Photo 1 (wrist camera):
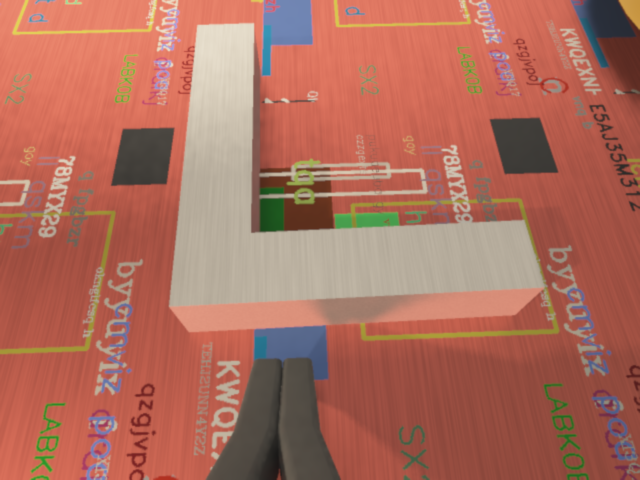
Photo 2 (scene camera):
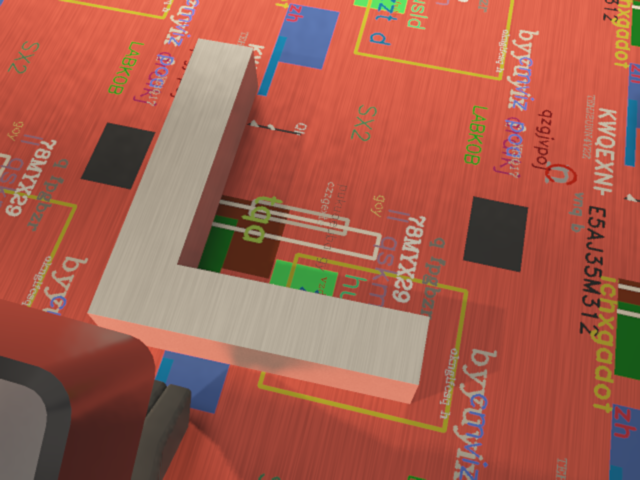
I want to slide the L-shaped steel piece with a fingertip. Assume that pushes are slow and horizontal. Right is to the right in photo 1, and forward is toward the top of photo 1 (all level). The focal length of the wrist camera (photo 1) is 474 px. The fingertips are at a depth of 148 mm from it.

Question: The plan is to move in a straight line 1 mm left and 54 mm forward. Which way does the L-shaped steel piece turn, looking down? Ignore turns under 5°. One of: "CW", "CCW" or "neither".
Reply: neither

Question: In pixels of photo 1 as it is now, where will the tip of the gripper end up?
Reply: (287, 230)

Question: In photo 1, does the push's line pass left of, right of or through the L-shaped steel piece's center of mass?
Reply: Through it
